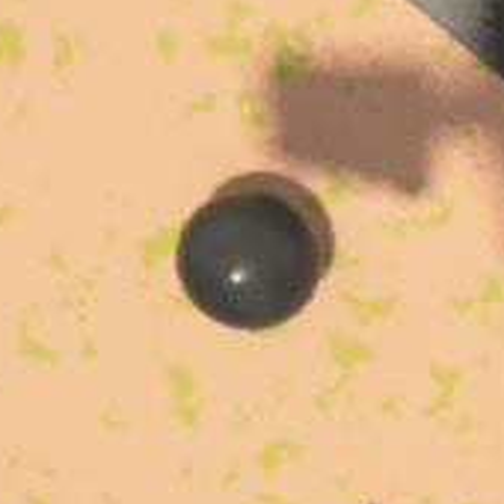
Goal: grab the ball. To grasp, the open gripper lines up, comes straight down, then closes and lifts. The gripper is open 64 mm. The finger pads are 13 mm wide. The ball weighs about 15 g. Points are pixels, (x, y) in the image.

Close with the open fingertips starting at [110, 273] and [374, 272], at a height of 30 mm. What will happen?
It slips out of the fingers as they lift.
